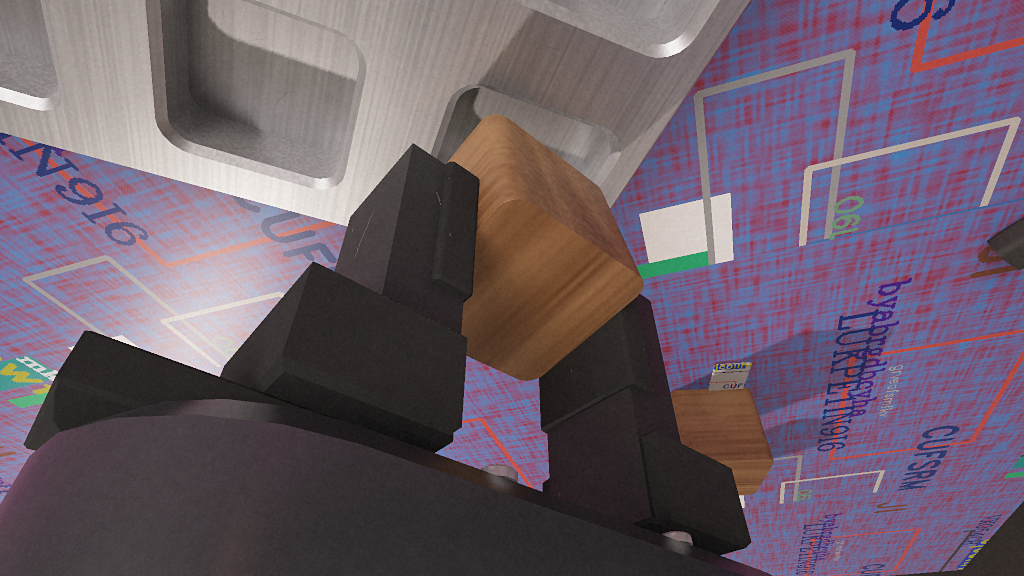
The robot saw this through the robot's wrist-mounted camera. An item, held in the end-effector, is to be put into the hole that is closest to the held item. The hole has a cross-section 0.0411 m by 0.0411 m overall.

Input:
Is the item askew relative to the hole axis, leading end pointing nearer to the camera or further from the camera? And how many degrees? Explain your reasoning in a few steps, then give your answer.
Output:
If it were straight, the item would be seen about 40° from end-on
It's seen about 34° from end-on
Its rear end leans 40 - 34 = 6° nearer to the camera, so its leading end points further from the camera
=> 6 degrees further
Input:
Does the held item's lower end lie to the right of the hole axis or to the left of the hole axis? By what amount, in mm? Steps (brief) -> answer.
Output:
Leading end at (503, 209), hole at (514, 179)
Gap along the axis ≈ 13.4 mm
Pushed straight in, it lands at (504, 175)
Its miss has a component of 9.7 px to the left
Scale that way ≈ 3.81 px/mm
Offset = 9.7 / 3.81 = 2.5 mm
=> 2.5 mm left
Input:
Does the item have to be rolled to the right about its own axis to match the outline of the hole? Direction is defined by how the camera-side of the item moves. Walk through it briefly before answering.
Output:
Across its leading end, its midline runs from (458, 258) to (555, 153)
Matched to the hole, that would run from (479, 266) to (532, 142)
So it's rolled about 19° to the right
=> no
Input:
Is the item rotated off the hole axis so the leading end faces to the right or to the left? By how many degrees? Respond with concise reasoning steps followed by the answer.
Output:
Leading end at (503, 209)
30 mm back along its center line: (520, 289)
If it were straight, that would be at (502, 301)
The difference has a component of 17.7 px to the right
At about 4.79 px/mm, that's 17.7 / 4.79 = 3.7 mm
Its rear end leans asin(3.7 / 30) = 7° that way, so its leading end points to the left
=> 7 degrees left
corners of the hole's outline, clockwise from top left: (463, 84), (621, 141), (552, 251), (418, 213)
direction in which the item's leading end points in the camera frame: [-0.12, -0.66, 0.74]
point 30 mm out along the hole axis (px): (514, 260)
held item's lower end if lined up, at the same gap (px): (514, 212)
